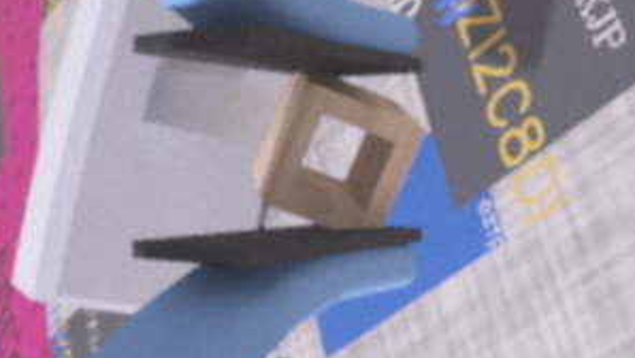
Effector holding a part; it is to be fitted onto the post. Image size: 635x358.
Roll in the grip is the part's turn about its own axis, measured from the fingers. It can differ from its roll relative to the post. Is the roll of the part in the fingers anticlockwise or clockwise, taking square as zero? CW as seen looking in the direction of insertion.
clockwise

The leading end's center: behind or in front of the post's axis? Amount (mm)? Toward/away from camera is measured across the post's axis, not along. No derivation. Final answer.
in front, 2.0 mm

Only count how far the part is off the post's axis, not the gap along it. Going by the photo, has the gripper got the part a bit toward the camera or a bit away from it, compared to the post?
A bit toward the camera, 2.0 mm.

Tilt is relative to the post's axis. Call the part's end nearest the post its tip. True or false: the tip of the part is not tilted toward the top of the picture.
False

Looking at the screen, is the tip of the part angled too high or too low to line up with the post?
Too high

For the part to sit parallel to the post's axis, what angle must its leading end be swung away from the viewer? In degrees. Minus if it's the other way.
-24

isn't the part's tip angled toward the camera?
no

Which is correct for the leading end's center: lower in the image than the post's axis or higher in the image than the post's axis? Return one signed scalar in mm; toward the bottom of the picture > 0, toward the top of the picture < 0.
0.7
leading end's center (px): (325, 135)
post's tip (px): (243, 114)
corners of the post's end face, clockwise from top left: (226, 77), (275, 92), (260, 150), (211, 137)
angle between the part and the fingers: 48°
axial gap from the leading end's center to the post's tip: 26.1 mm
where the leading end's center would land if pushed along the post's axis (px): (232, 116)
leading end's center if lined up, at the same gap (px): (337, 132)
